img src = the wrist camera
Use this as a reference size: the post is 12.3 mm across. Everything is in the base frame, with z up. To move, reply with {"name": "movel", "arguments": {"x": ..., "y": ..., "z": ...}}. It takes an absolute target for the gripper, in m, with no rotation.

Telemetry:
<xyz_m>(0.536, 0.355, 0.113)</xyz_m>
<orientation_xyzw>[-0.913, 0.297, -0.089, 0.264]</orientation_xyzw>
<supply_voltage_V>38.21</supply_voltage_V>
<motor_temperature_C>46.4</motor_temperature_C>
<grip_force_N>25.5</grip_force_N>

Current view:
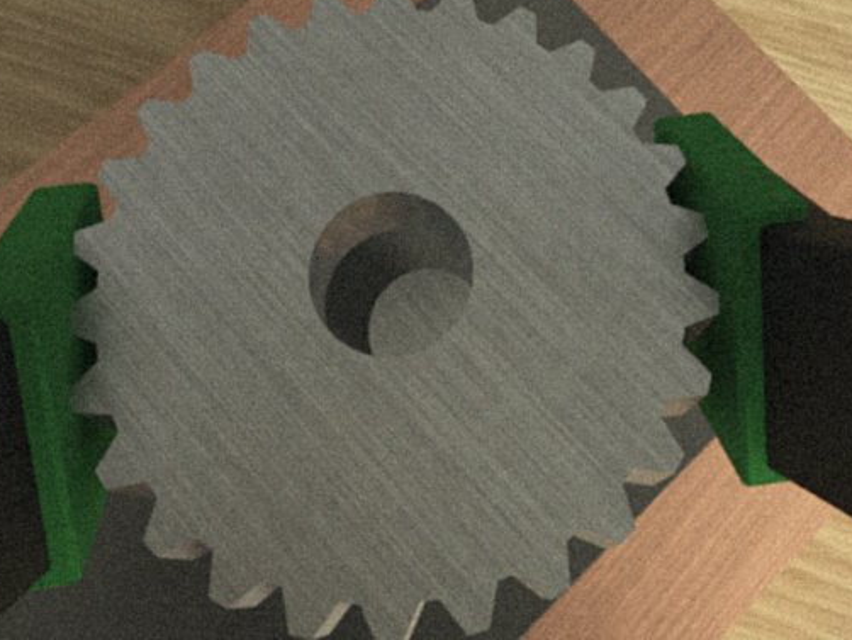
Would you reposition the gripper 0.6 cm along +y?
{"name": "movel", "arguments": {"x": 0.536, "y": 0.361, "z": 0.113}}
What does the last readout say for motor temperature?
46.4 C
